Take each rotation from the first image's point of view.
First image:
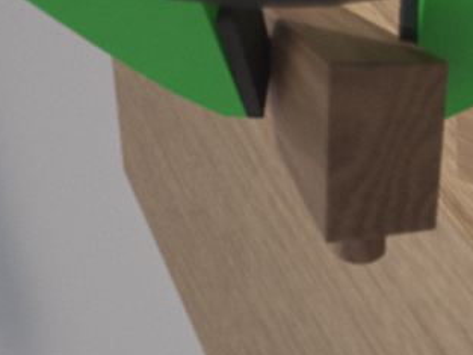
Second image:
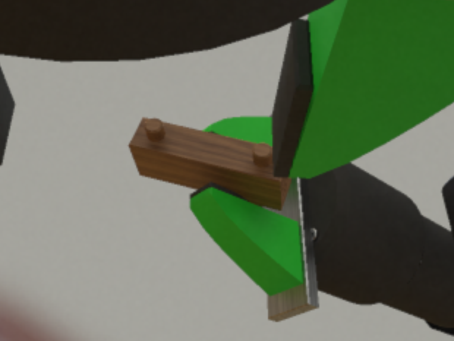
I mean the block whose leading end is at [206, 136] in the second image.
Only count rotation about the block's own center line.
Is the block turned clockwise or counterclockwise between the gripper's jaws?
counterclockwise
